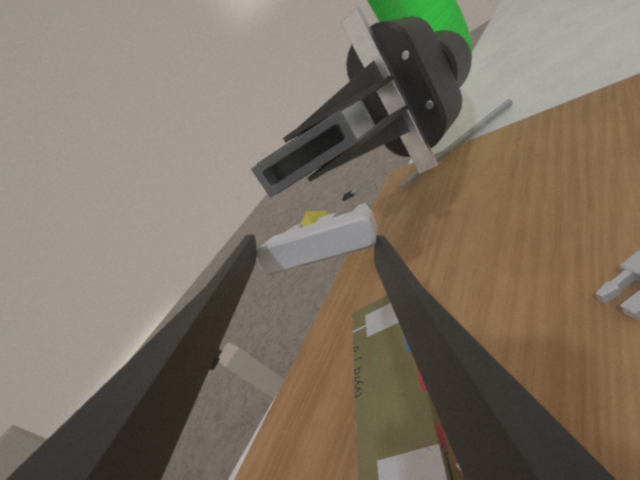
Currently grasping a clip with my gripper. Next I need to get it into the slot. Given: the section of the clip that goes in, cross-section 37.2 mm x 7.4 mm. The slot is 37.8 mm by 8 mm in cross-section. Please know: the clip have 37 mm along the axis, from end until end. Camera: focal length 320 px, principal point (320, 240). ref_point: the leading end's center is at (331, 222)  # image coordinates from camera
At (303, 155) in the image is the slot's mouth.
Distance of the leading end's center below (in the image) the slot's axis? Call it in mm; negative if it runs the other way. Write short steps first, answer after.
Leading end at (331, 222), slot at (303, 155)
Gap along the axis ≈ 3.1 mm
Pushed straight in, it lands at (331, 220)
Its miss has a component of 64.8 px toward the bottom of the picture
Scale that way ≈ 2.32 px/mm
Offset = 64.8 / 2.32 = 27.9 mm
Answer: 27.9

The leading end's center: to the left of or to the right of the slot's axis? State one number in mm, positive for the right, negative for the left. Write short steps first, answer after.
Leading end at (331, 222), slot at (303, 155)
Gap along the axis ≈ 3.1 mm
Pushed straight in, it lands at (331, 220)
Its miss has a component of 27.7 px to the right
Scale that way ≈ 2.31 px/mm
Offset = 27.7 / 2.31 = 12.0 mm
Answer: 12.0

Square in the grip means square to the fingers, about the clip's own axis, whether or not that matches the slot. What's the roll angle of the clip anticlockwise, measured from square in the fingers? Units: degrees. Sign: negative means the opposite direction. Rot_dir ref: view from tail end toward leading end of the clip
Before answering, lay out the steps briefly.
Across its leading end, its midline runs from (328, 214) to (334, 230)
Square in the fingers, that would run from (331, 214) to (331, 230)
So it's rolled about 21° anticlockwise
Answer: 21

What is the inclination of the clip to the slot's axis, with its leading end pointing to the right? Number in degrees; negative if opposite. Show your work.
Leading end at (331, 222)
30 mm back along its center line: (316, 242)
If it were straight, that would be at (332, 244)
The difference has a component of 15.7 px to the left
At about 2.88 px/mm, that's 15.7 / 2.88 = 5.5 mm
Its tail end leans asin(5.5 / 30) = 11° that way, so its leading end points to the right
Answer: 11

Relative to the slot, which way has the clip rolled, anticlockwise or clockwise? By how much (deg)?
clockwise, 12°

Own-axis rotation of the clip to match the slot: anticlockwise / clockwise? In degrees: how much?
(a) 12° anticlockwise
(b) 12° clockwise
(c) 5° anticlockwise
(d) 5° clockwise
a

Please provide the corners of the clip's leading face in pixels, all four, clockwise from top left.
(294, 225), (365, 202), (371, 219), (299, 240)

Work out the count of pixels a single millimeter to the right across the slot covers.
2.4

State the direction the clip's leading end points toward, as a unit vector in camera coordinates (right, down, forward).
[0.21, -0.28, 0.94]

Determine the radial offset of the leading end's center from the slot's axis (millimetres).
30.4 mm
